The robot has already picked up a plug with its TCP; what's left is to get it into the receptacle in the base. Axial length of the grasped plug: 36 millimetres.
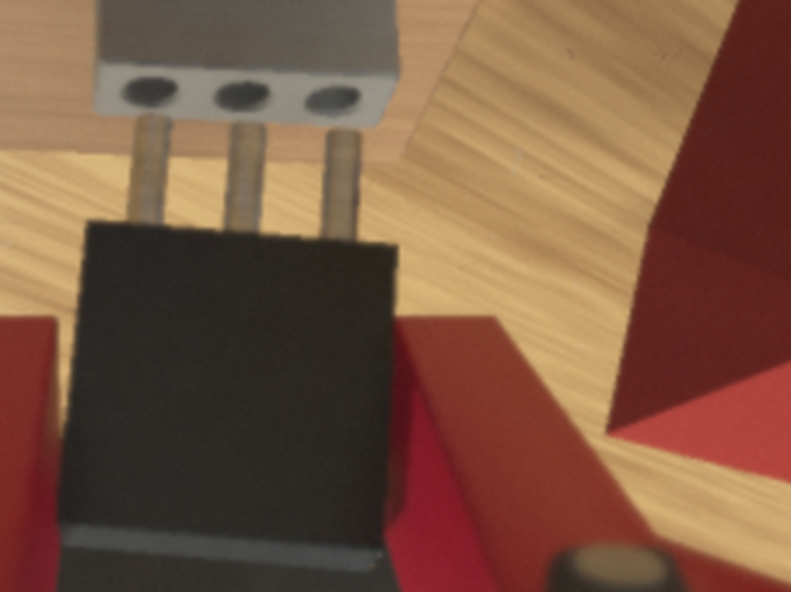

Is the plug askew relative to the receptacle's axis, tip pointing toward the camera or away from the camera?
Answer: Toward
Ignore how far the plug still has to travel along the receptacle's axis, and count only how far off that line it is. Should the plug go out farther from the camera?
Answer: Yes
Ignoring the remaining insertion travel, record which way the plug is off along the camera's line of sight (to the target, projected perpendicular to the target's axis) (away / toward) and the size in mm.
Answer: Toward, 2.6 mm
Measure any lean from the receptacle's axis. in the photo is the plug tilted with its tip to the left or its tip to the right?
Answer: right
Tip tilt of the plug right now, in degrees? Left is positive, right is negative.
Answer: -5°
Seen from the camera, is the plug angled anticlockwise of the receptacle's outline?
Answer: Yes
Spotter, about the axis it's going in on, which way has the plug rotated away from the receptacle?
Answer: Counterclockwise
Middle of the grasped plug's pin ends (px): (249, 128)
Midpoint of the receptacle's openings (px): (244, 97)
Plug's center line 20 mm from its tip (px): (231, 355)
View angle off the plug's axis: 65°
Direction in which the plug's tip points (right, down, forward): [0.09, -0.94, 0.32]
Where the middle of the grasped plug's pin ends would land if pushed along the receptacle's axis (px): (247, 82)
